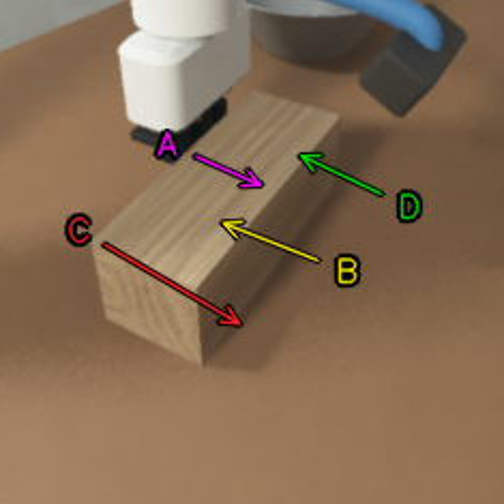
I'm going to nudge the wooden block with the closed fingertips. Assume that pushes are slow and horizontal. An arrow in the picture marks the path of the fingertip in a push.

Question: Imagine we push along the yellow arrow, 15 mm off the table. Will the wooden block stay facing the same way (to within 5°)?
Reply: Yes
